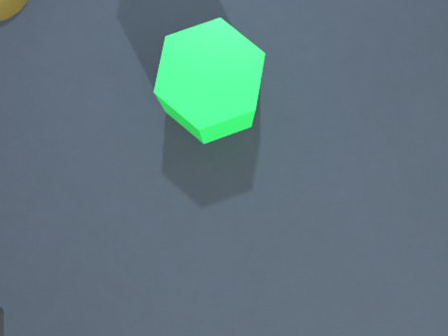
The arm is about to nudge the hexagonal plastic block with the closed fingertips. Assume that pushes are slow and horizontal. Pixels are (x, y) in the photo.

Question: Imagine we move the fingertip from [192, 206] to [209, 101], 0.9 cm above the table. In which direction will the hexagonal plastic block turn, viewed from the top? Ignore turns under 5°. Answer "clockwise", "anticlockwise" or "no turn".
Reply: no turn
